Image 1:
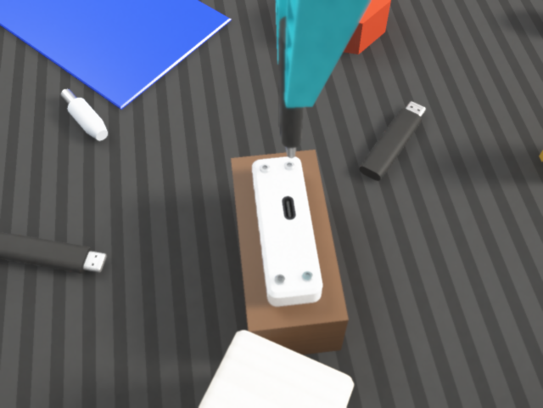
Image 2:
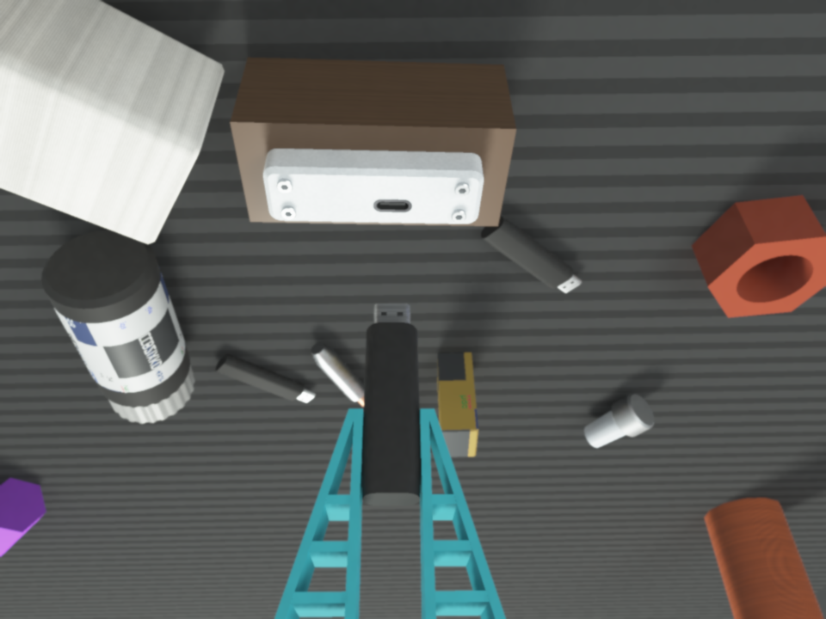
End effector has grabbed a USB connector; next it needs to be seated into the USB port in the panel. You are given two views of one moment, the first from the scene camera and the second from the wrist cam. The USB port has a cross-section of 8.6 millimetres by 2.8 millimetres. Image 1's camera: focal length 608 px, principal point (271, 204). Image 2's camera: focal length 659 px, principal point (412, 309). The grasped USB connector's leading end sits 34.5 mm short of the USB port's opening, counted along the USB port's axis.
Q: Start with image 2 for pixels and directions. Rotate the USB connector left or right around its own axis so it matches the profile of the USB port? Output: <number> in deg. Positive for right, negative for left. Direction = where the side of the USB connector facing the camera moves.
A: 1
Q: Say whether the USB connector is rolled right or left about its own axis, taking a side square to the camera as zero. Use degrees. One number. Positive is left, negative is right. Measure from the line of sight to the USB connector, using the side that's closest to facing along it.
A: 0
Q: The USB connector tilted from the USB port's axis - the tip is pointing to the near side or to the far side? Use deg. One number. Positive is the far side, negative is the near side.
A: 0
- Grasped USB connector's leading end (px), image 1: (289, 148)
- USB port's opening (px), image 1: (288, 207)
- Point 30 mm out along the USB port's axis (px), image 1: (289, 157)
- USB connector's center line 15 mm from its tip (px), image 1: (290, 116)
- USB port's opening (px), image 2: (392, 205)
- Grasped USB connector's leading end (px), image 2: (392, 306)
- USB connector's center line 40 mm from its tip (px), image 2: (391, 466)
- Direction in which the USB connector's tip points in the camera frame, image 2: [-0.02, -0.77, 0.64]
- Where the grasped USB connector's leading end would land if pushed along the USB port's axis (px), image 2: (392, 205)
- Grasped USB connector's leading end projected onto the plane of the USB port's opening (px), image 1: (288, 208)
